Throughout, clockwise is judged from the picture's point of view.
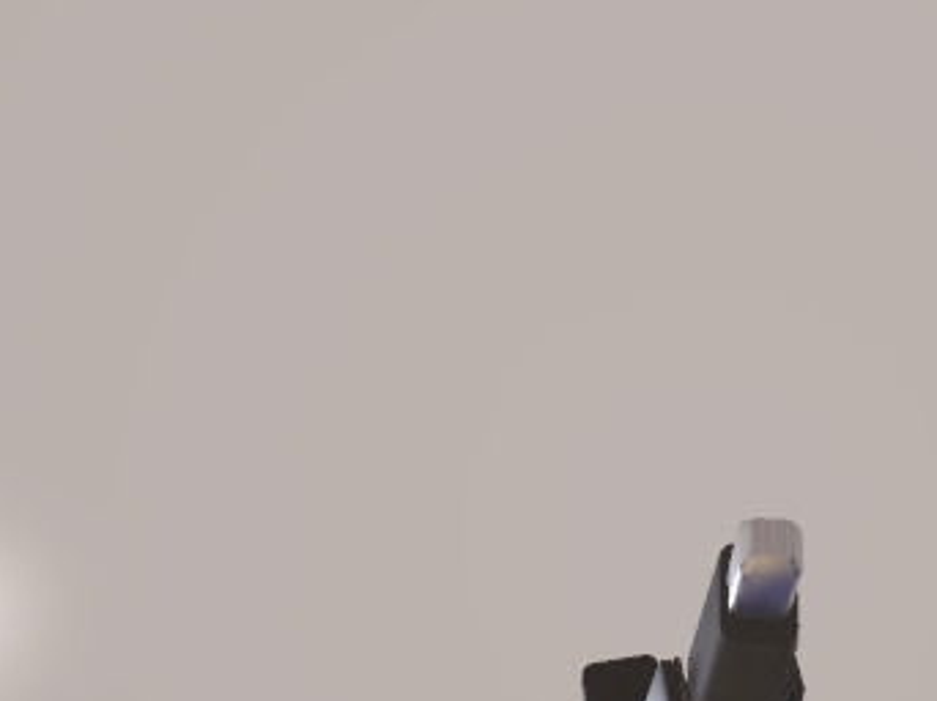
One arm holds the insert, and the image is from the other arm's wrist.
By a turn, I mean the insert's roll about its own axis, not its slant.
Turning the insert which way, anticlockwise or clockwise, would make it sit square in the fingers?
Anticlockwise
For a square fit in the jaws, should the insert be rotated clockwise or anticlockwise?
Anticlockwise
